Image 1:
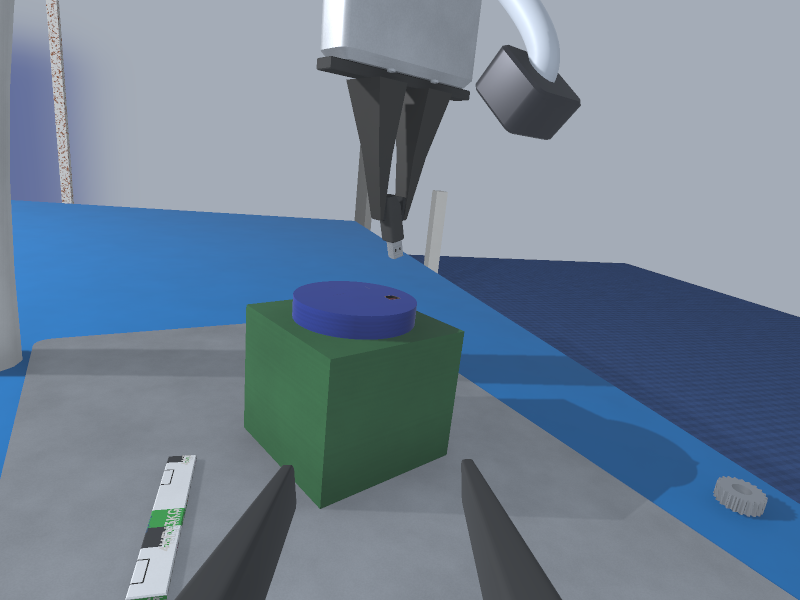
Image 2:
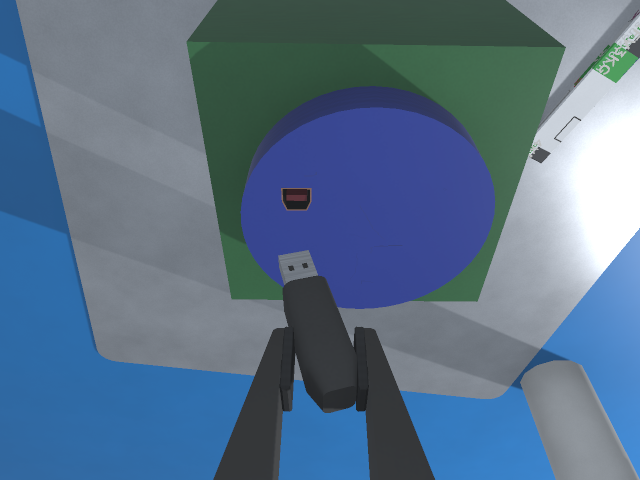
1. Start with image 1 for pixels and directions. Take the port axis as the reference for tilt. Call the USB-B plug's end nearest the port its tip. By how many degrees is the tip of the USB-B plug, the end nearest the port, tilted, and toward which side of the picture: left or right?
11.5° to the right

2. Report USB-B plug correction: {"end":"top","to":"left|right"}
{"end":"top","to":"right"}

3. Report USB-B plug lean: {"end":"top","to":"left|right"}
{"end":"top","to":"left"}

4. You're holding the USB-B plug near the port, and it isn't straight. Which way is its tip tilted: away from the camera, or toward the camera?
away
